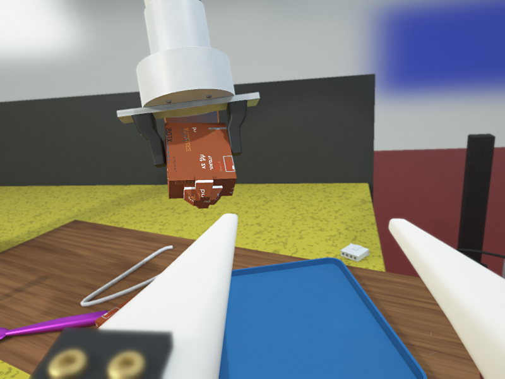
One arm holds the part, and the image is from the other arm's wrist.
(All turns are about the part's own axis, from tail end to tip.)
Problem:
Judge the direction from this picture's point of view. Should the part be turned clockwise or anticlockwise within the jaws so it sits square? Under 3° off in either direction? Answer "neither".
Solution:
anticlockwise

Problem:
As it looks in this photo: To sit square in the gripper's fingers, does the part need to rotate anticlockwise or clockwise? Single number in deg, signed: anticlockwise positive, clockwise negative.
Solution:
10

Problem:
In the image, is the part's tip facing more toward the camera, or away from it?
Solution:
toward

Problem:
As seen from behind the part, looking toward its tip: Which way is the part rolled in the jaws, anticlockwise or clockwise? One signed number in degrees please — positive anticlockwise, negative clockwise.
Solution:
10
